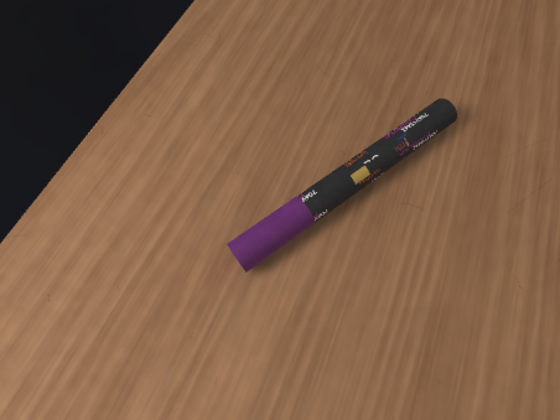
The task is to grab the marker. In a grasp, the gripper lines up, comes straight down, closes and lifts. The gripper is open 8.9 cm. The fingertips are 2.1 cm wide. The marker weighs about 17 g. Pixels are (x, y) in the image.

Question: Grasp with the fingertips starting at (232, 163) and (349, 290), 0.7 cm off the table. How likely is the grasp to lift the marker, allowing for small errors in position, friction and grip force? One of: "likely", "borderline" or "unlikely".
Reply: likely
